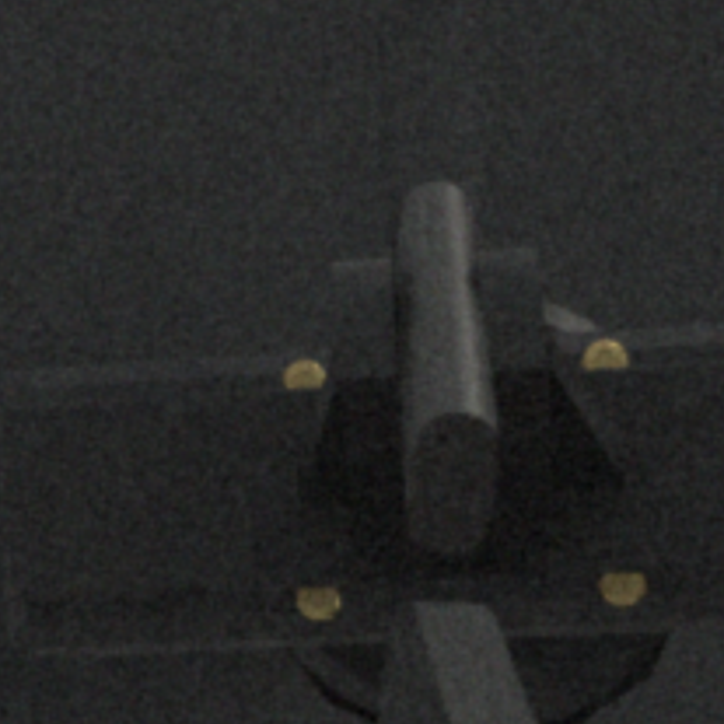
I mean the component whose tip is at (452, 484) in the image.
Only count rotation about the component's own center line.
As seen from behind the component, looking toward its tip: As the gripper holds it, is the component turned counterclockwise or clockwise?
Counterclockwise

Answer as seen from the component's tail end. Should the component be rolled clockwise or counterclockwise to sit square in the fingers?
Clockwise

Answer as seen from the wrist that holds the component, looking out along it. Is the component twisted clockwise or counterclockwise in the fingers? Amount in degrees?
Counterclockwise, 10°

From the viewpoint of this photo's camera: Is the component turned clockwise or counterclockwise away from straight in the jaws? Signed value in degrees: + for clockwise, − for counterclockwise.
10
